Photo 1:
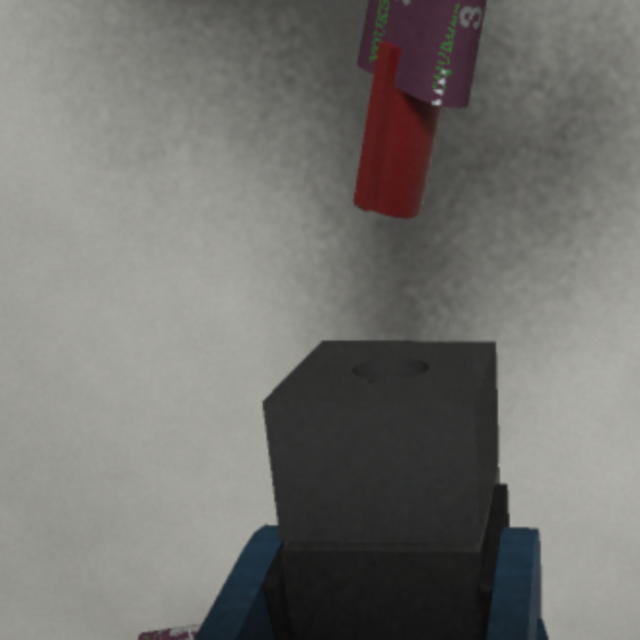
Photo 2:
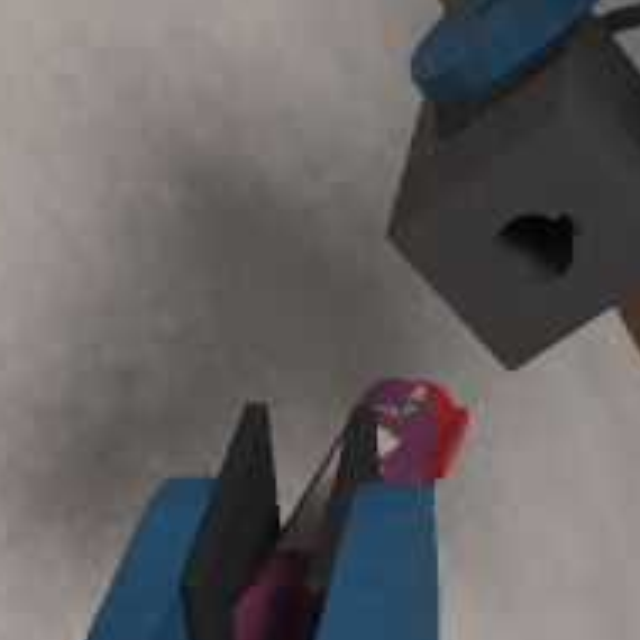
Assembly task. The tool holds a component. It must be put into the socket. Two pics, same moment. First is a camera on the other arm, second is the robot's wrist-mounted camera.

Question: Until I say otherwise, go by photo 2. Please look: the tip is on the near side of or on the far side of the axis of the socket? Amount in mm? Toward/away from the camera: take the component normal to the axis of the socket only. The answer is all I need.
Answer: Far side, 10 mm
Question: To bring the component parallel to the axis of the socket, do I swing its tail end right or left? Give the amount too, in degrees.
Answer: Right, 5°
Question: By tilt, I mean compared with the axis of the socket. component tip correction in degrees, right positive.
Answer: -5
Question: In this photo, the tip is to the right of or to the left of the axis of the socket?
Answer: Left
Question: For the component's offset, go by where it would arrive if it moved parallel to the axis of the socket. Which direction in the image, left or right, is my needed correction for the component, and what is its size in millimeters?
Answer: Right, 7 mm
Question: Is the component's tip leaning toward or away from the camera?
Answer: It's leaning away from the camera.
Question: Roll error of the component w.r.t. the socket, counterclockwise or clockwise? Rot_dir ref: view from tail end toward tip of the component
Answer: Clockwise
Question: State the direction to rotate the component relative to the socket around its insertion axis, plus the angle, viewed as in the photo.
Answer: counterclockwise, 38°
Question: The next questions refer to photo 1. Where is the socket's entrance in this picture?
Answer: (391, 368)
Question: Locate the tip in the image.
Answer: (390, 206)
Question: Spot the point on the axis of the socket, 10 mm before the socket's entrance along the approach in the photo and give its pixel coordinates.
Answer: (382, 248)
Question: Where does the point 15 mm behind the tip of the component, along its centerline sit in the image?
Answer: (421, 33)
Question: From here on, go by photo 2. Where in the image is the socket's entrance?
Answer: (534, 250)
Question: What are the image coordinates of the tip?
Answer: (421, 414)
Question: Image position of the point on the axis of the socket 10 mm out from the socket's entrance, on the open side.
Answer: (527, 312)
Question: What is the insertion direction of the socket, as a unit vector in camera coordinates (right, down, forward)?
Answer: [0.02, -0.55, 0.83]
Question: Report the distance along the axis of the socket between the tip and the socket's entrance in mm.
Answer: 12 mm
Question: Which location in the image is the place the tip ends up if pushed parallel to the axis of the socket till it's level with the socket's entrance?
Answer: (436, 336)
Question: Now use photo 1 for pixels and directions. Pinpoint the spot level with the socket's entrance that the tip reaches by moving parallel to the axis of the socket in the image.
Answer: (398, 333)
